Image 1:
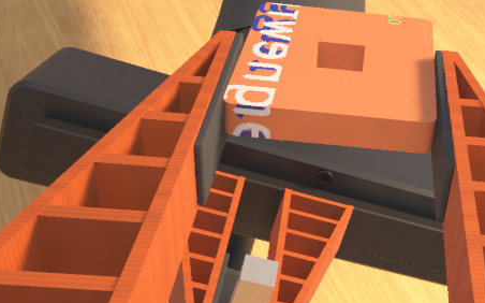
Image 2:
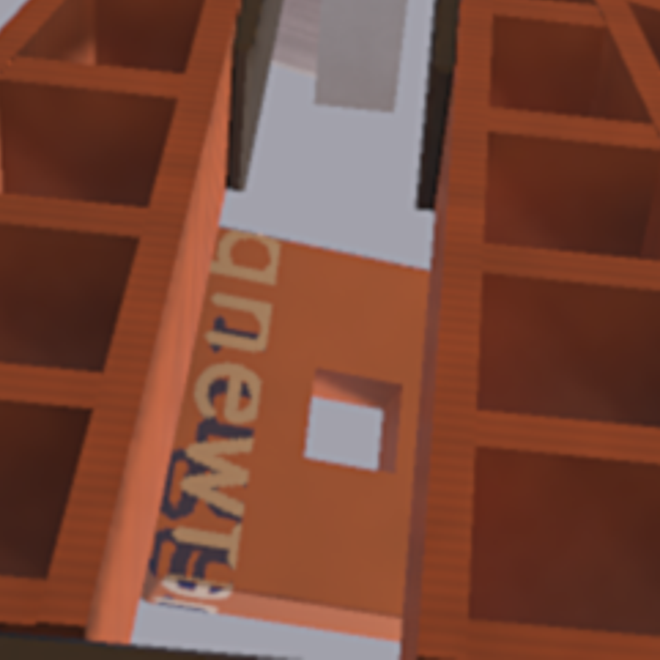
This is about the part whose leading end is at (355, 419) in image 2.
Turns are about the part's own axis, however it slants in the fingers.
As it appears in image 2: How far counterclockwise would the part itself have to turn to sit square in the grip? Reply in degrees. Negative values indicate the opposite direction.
-1
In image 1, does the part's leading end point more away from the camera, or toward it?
away
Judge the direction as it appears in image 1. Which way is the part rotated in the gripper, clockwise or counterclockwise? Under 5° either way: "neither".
neither
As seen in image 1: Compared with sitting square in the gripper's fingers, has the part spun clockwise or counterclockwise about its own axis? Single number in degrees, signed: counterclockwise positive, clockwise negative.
-1
